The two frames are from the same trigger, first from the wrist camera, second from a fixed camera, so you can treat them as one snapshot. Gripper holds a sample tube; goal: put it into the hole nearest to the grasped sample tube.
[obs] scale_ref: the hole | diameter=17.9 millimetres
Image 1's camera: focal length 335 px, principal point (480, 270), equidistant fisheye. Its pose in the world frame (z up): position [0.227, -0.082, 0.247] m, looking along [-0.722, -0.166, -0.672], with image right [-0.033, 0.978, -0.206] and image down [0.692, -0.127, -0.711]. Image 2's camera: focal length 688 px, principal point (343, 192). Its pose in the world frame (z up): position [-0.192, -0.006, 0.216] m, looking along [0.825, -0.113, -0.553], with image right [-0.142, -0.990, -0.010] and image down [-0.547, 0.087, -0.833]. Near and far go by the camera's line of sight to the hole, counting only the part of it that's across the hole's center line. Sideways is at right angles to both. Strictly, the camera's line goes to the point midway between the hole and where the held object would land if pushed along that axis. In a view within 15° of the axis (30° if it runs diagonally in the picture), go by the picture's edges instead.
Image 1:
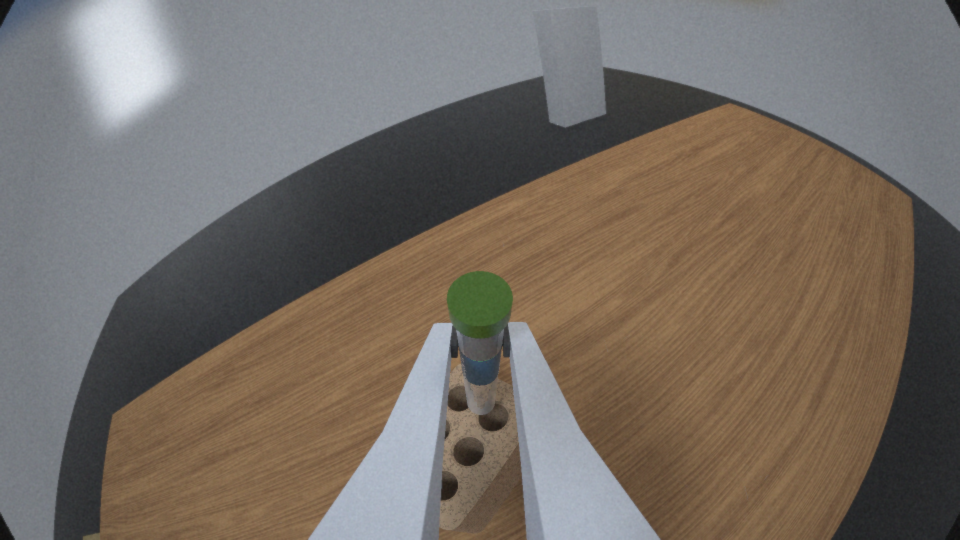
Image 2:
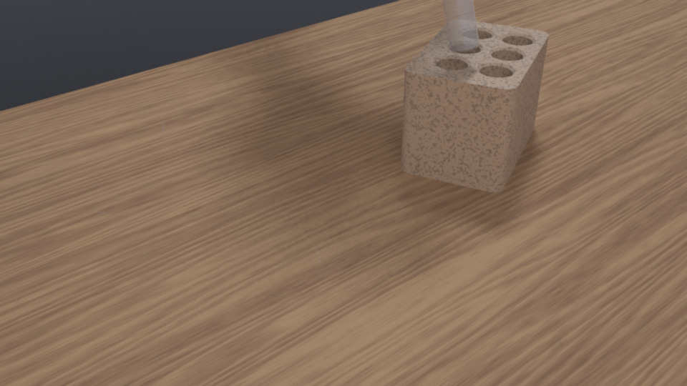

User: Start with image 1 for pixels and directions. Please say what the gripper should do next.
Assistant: Tilt the sample tube's rear end 7 degrees left and 12 degrees away from the camera, pivoting on its lower end. Shift the sample tube 2.2 mm right and 6.8 mm toward the camera. Then slide it straight in.
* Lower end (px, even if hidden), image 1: (481, 402)
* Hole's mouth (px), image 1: (492, 416)
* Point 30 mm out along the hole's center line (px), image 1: (482, 395)
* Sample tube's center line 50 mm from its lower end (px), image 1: (480, 371)
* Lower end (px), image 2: (465, 47)
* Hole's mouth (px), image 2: (452, 62)
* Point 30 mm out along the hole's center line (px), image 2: (456, 9)
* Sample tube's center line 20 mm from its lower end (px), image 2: (459, 11)
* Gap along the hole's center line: 10.4 mm
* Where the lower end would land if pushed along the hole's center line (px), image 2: (463, 65)
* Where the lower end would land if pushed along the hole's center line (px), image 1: (484, 409)

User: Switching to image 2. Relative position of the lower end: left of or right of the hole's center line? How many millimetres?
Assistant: Right, 6.3 mm

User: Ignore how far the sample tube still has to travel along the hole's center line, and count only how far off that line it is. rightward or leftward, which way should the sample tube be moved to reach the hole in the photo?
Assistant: leftward
